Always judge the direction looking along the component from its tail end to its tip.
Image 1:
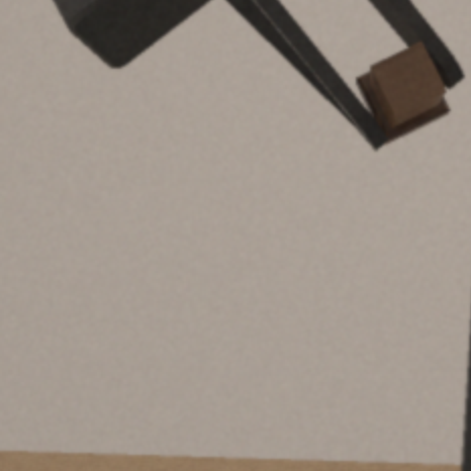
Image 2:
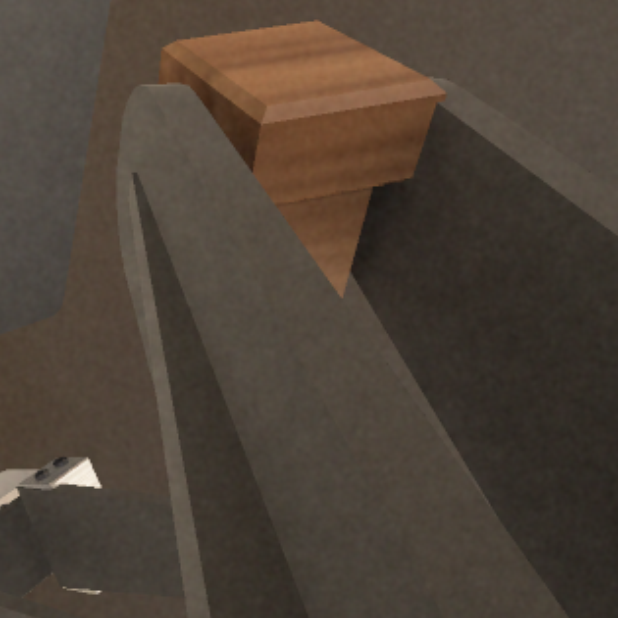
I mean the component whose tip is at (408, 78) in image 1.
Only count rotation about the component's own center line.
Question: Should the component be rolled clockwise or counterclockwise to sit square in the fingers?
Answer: clockwise
